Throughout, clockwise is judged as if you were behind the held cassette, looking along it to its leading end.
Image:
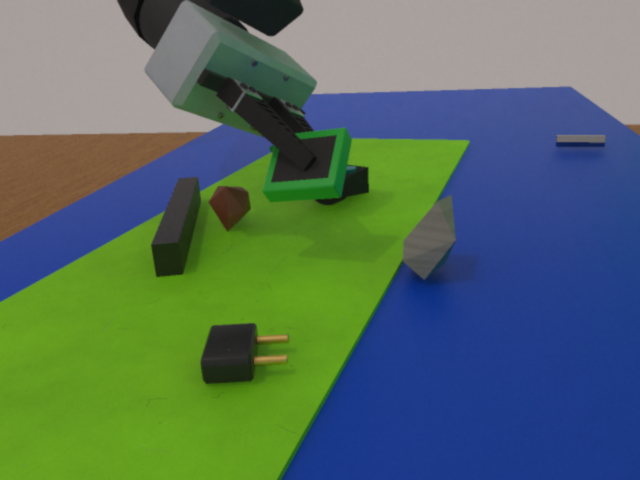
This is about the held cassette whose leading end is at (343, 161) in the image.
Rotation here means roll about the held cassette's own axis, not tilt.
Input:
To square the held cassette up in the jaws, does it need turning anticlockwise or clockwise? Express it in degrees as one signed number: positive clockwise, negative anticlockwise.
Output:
25.0
